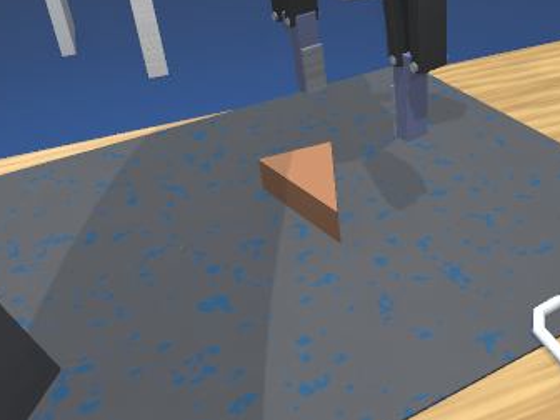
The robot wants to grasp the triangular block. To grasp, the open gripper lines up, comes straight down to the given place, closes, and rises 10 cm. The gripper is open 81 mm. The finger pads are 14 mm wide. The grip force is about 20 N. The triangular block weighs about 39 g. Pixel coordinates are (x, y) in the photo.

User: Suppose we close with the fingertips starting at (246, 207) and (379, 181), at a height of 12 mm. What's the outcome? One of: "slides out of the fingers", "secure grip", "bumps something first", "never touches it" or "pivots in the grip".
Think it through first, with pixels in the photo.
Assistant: Way in: clear.
The fingers overlap it by 9 mm from their tips.
Width at the pads: 26 mm
Once gripped, the pads press on it about 15° from head-on.
Weight: about 39 g
Center of mass: (309, 184), 16 mm horizontally from the middle of where it's gripped
The pads can hold that.
Answer: secure grip
